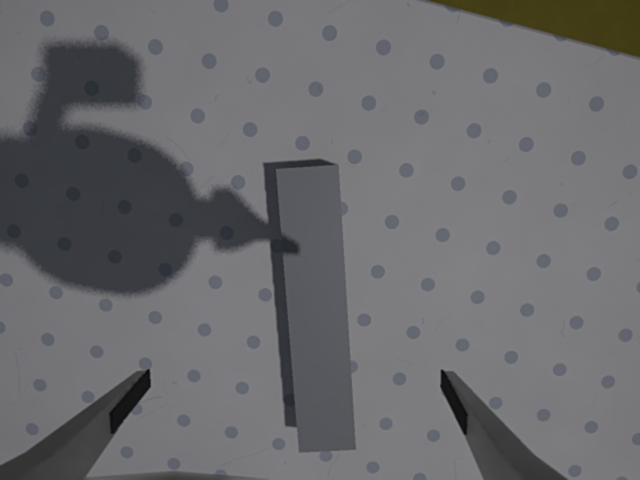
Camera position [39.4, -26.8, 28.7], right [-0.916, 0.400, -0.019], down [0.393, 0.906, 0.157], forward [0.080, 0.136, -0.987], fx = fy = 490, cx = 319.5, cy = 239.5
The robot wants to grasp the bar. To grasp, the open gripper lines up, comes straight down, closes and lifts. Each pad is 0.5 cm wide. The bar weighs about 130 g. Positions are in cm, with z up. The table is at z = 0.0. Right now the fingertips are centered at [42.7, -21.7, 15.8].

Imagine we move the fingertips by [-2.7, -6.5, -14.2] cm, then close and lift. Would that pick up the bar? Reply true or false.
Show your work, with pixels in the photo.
Open fingertips: [235, 143] and [385, 141]
Their height above the table: 1.6 cm
Way in: clear.
Between the pads: nothing. They close 0.9 cm to the side of it.
Answer: false
